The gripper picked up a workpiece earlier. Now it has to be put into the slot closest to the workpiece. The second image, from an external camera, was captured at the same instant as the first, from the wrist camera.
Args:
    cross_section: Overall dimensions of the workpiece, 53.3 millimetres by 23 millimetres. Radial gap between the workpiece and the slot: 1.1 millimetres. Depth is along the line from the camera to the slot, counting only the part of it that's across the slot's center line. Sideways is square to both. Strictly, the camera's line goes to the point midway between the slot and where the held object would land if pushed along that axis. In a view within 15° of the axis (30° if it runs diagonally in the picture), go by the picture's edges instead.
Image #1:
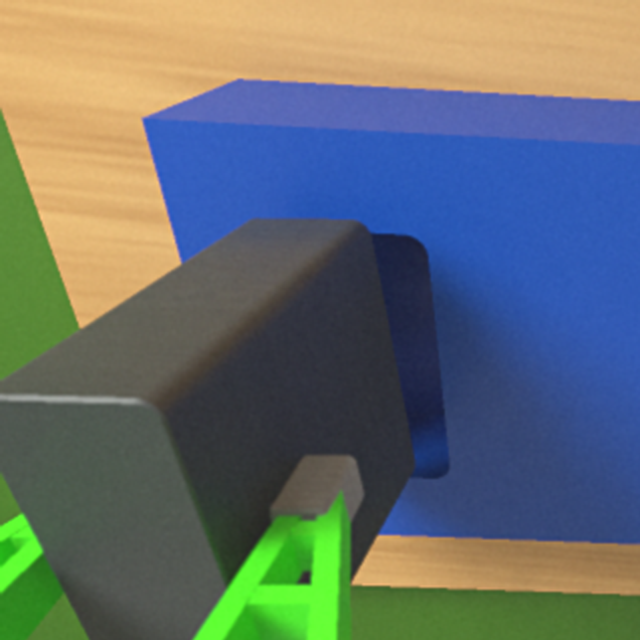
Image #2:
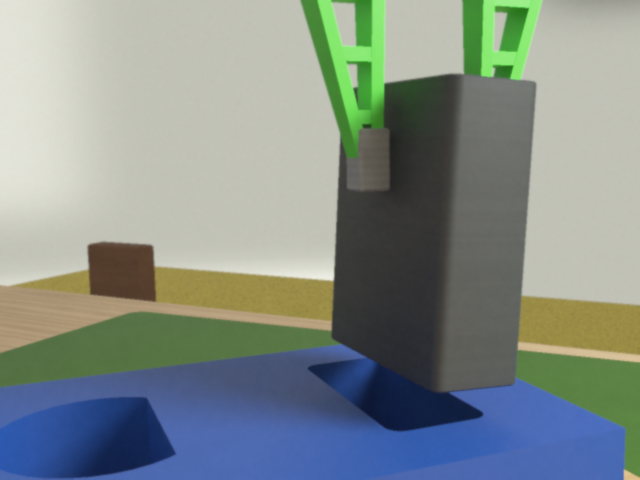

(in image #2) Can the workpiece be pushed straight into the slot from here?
No. Swing the workpiece's tail end 3.5° left, pivoting on its leading end. Twist it 3.2° clockwise, as seen from its tail end. Shift the workpiece 7.0 mm left and 3.3 mm to the far side. Then guide it straight in.
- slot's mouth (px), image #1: [378, 365]
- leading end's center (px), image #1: [337, 356]
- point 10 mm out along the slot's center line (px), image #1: [365, 388]
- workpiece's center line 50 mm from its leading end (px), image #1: [208, 505]
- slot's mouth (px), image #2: [386, 388]
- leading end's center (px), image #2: [414, 358]
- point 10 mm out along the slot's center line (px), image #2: [386, 350]
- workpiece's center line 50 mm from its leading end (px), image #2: [425, 157]
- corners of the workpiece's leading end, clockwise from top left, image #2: [327, 337], [399, 332], [520, 385], [434, 394]
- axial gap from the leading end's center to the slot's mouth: 8.9 mm
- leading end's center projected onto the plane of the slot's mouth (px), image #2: [414, 393]
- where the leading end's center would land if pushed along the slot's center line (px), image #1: [351, 337]
